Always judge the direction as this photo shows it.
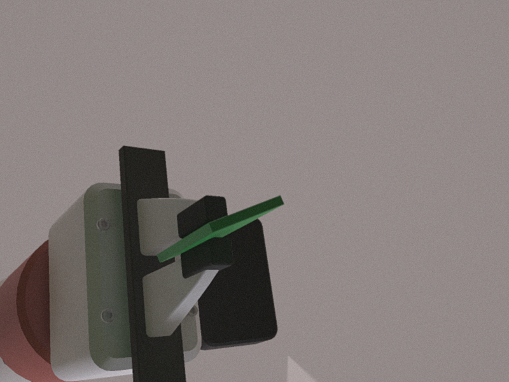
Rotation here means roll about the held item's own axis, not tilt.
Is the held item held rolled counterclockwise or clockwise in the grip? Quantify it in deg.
Counterclockwise, 20°
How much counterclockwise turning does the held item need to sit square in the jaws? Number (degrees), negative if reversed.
-20
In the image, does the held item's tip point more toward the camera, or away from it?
Toward
